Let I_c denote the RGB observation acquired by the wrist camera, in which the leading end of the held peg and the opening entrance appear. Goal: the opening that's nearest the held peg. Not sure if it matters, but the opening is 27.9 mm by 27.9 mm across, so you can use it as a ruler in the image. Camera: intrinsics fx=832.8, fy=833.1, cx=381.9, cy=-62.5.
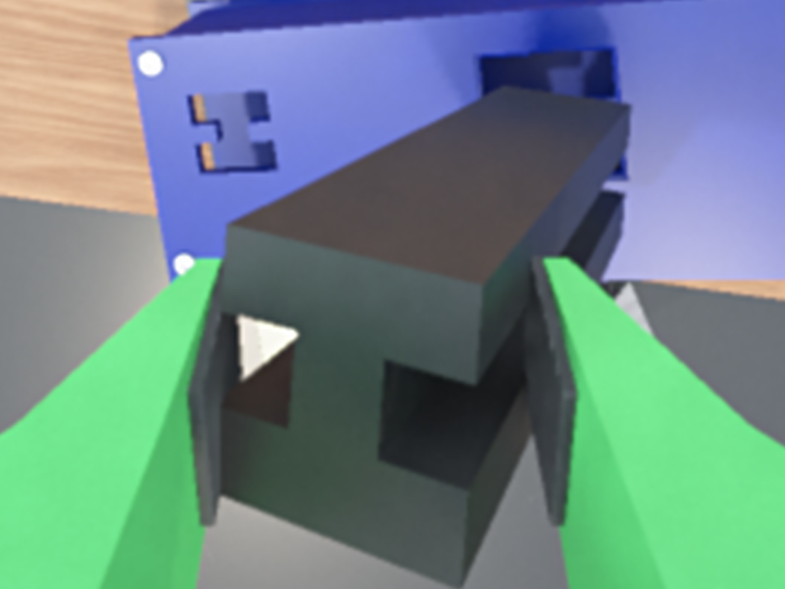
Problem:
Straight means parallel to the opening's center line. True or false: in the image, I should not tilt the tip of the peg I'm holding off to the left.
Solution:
False
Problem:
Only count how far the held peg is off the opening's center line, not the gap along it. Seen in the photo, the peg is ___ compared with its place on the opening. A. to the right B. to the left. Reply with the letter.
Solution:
A
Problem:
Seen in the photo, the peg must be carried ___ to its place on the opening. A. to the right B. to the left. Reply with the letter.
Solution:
B
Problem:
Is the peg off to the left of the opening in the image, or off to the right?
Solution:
It's off to the right.
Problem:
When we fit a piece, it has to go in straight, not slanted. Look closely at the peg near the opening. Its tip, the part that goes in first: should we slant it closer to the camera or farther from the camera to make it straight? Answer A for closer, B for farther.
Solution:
A
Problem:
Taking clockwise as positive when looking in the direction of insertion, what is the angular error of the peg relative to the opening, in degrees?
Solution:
8°
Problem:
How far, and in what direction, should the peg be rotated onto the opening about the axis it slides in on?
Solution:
8 degrees counterclockwise
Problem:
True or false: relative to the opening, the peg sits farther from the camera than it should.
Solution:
True
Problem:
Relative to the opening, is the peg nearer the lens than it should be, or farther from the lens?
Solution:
Farther
